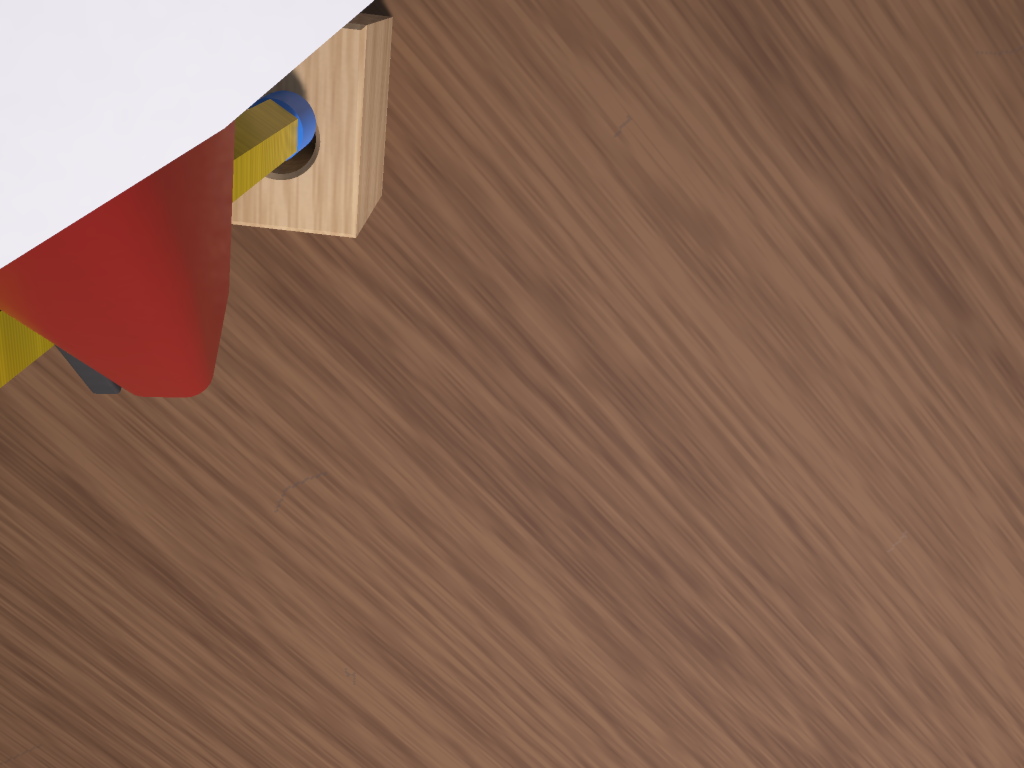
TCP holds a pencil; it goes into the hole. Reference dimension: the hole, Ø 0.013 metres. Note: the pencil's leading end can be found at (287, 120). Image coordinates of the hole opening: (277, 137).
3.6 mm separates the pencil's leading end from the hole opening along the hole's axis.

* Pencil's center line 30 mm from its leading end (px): (240, 149)
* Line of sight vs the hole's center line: 15.9°
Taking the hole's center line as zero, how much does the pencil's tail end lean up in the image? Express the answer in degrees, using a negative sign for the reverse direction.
+0.1
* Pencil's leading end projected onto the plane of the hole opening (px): (292, 117)
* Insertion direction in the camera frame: [0.00, -0.39, 0.92]
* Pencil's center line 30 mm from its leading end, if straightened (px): (240, 150)
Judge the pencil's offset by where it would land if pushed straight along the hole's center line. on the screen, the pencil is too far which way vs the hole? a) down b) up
b
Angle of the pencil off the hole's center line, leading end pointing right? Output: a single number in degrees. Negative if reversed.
-0.2
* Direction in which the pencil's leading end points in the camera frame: [0.00, -0.39, 0.92]
